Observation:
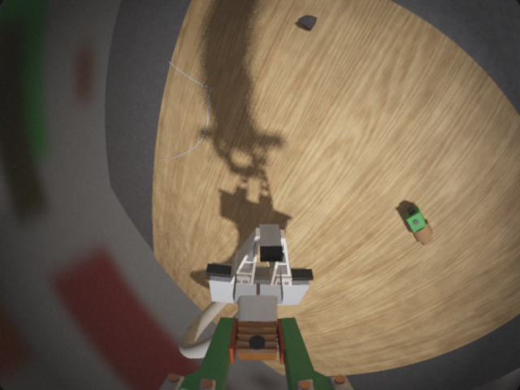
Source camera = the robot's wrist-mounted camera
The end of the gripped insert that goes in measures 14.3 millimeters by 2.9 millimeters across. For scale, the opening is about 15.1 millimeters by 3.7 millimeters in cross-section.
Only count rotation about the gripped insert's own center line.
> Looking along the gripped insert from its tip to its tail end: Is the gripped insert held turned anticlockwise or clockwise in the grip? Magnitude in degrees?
0 deg
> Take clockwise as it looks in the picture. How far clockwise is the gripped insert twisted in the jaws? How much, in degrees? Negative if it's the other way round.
0
